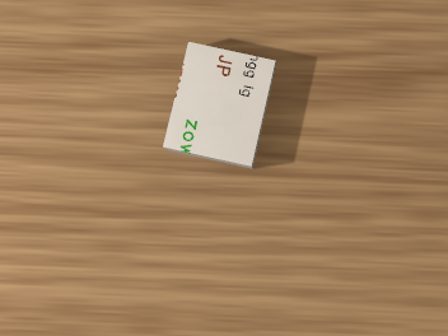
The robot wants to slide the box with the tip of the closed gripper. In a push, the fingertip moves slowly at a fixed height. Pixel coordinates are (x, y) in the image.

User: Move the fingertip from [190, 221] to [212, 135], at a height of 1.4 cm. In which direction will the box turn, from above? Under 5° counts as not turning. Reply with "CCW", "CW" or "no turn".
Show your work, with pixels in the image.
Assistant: In the image, it goes mostly up.
The center of mass is at [220, 105].
The push's line passes through the center of mass.
Pushing up, through the center of mass, slides it with almost no turn.
Answer: no turn
